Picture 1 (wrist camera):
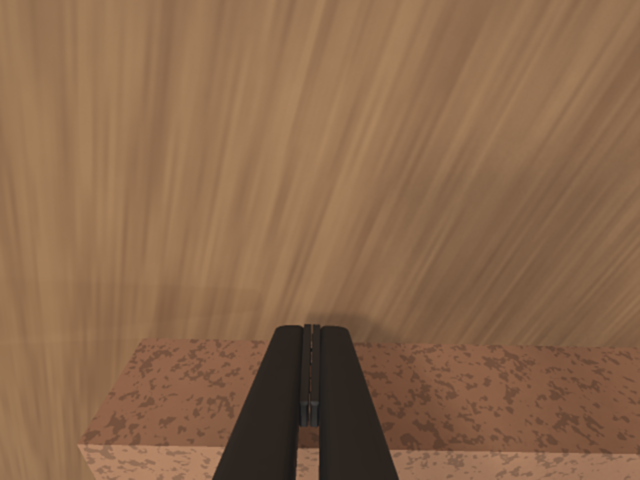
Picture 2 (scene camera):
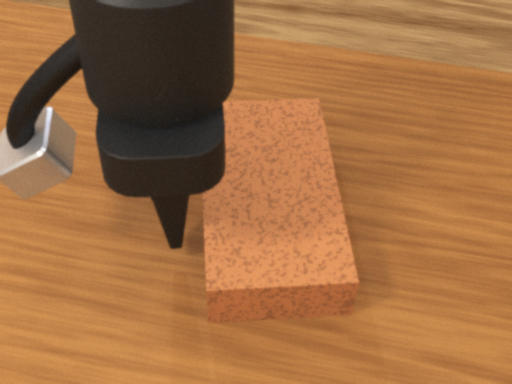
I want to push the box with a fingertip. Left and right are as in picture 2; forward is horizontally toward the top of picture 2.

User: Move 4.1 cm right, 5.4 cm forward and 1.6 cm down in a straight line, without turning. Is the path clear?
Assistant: No
